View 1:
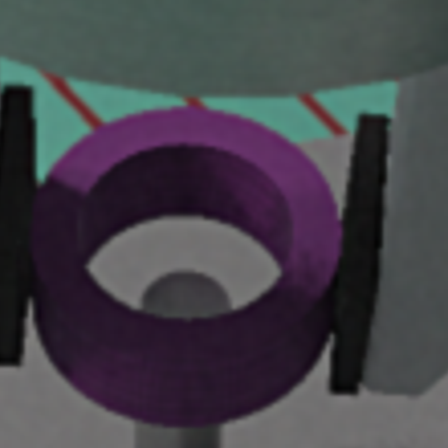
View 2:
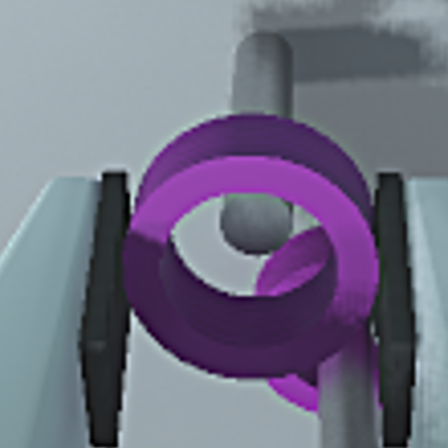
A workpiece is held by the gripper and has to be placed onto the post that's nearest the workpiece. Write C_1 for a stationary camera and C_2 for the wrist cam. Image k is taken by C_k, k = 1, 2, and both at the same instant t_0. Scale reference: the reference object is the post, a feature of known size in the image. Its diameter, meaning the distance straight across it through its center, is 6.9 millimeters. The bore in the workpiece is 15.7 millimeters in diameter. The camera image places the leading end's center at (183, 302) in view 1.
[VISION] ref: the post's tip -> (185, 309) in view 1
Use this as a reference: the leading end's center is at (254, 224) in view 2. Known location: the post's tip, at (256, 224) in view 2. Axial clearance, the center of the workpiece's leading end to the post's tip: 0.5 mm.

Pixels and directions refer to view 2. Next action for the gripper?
It's lined up and straight, so guide it straight on.
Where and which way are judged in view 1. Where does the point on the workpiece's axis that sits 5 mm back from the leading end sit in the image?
(184, 263)
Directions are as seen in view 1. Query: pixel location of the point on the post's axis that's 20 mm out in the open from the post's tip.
(195, 152)
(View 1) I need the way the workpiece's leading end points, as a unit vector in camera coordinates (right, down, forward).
[-0.01, 0.61, 0.80]
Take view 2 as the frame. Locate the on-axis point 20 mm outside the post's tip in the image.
(251, 341)
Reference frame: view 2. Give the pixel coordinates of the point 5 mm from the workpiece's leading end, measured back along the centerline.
(251, 249)
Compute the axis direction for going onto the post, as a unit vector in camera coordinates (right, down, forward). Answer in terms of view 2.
[0.01, -0.32, 0.95]
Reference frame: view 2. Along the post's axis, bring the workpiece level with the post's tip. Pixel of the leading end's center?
(254, 221)
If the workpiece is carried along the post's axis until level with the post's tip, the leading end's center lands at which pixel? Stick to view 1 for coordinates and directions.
(183, 305)
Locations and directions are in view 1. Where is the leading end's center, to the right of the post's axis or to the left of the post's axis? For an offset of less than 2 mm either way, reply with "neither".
neither
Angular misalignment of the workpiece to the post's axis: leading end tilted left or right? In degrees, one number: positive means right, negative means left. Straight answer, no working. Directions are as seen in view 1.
1
